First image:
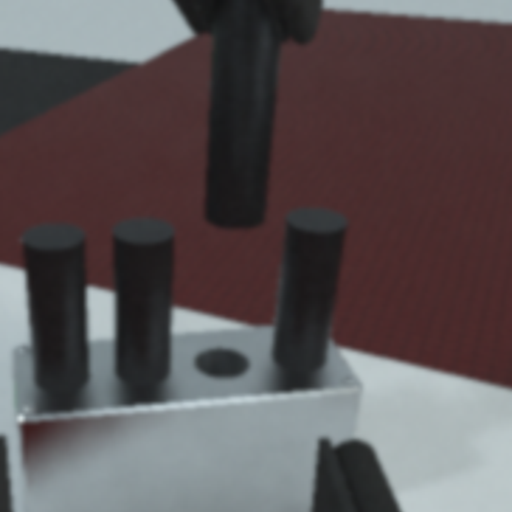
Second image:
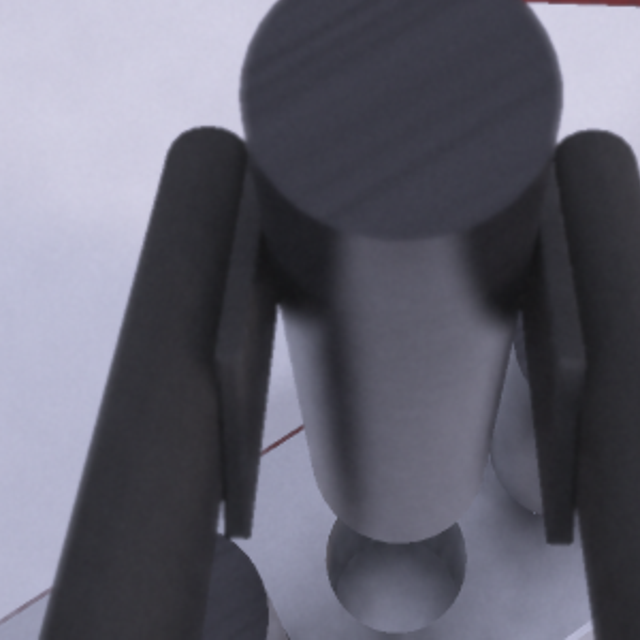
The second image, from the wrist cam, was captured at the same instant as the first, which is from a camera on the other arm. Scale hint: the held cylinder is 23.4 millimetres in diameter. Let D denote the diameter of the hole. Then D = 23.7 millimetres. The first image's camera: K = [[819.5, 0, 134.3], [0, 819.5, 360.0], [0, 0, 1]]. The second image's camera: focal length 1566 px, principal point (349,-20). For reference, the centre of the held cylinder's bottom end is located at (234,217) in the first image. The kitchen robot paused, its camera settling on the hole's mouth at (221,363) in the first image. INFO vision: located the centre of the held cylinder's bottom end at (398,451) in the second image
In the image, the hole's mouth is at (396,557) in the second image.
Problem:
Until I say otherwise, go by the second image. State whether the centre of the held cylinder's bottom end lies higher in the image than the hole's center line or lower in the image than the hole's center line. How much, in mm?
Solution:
higher, 2.4 mm
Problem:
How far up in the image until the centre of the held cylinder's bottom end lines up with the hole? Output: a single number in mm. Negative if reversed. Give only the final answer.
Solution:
-2.4
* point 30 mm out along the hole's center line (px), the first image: (226,299)
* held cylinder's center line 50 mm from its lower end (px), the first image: (244,81)
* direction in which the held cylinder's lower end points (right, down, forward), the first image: [0.00, 0.84, 0.54]
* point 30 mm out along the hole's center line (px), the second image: (396,521)
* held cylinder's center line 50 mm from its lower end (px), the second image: (399,339)
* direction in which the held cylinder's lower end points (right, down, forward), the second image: [0.03, 0.50, 0.87]
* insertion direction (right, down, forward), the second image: [0.03, 0.50, 0.87]
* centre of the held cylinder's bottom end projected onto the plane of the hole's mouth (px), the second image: (398,542)
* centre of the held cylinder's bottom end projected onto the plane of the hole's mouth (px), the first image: (224,360)
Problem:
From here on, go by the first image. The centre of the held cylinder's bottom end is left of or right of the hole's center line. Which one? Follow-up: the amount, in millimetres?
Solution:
right, 1.1 mm
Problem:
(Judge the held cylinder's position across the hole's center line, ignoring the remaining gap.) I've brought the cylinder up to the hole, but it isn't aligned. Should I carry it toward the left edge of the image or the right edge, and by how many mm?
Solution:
The left edge, 1.1 mm
